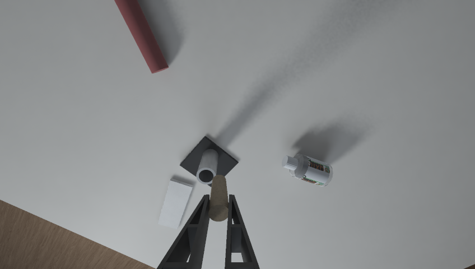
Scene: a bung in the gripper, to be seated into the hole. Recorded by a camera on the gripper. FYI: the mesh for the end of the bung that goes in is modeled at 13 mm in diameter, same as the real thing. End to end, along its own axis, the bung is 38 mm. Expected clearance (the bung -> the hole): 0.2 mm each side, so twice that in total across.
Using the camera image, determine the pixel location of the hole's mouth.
(206, 176)
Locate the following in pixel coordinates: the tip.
(219, 180)
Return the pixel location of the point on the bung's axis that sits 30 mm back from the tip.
(219, 205)
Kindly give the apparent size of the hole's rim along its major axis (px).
15 px
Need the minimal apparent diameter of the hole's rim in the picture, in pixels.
13 px
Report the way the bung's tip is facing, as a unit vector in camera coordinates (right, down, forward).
[-0.09, -0.32, 0.94]
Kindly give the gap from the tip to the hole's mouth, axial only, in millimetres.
7.9 mm
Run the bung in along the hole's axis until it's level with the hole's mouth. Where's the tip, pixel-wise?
(219, 175)
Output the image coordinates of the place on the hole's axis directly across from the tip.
(205, 181)
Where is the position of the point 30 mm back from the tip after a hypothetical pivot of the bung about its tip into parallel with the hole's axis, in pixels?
(217, 205)
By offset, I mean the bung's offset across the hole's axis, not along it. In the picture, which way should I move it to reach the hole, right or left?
left
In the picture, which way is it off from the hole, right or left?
right
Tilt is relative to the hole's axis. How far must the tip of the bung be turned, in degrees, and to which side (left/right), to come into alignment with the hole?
2 degrees, right
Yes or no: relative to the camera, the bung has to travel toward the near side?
No
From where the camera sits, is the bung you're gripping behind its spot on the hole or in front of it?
In front
